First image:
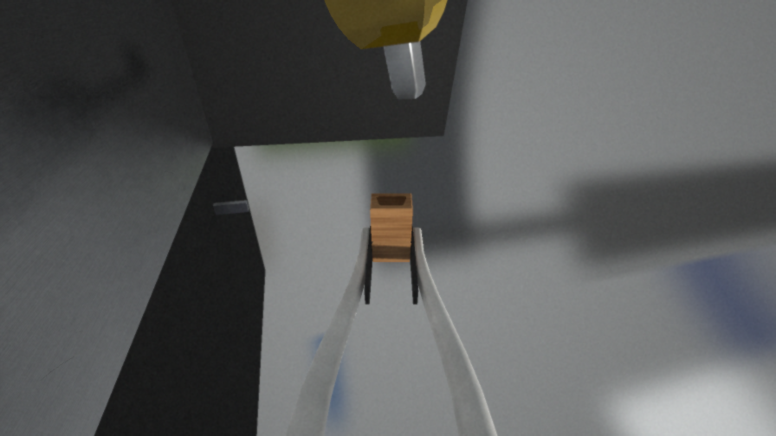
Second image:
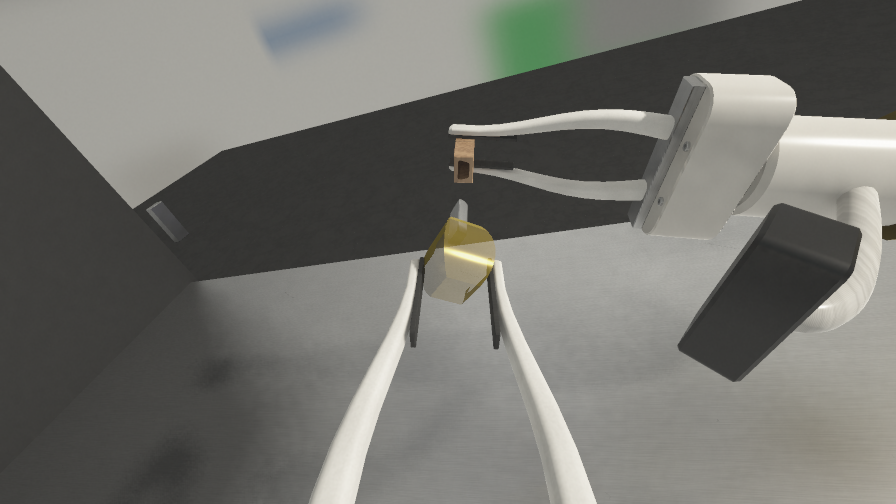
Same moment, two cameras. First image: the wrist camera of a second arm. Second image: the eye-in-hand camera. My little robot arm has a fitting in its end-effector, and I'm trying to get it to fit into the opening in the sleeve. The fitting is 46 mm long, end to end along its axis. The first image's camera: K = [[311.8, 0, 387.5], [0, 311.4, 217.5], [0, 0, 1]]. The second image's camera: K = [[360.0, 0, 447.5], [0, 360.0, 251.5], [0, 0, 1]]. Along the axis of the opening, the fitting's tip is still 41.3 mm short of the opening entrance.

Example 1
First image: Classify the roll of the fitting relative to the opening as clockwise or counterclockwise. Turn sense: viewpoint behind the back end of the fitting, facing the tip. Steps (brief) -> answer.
Across its tip, its midline runs from (397,97) to (420,96)
Matched to the opening, that would run from (396,99) to (420,94)
So it's rolled about 24° clockwise
Answer: clockwise
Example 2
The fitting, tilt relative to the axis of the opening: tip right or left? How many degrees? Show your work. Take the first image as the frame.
Tip at (408,96)
20 mm back along its center line: (396,24)
If it were straight, that would be at (411,23)
The difference has a component of 14.7 px left
At about 3.64 px/mm, that's 14.7 / 3.64 = 4.0 mm
Its back end leans asin(4.0 / 20) = 12° that way, so its tip points right
Answer: 12° right
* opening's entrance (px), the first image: (391,200)
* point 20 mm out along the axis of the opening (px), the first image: (391,156)
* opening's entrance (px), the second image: (463,170)
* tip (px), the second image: (459,205)
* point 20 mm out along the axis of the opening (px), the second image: (462,189)
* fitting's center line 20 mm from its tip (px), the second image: (457,239)
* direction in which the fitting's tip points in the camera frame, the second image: [0.06, -0.81, 0.58]
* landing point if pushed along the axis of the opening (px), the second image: (463,161)
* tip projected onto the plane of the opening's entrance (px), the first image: (404,200)
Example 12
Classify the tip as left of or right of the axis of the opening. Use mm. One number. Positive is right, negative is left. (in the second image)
-0.6
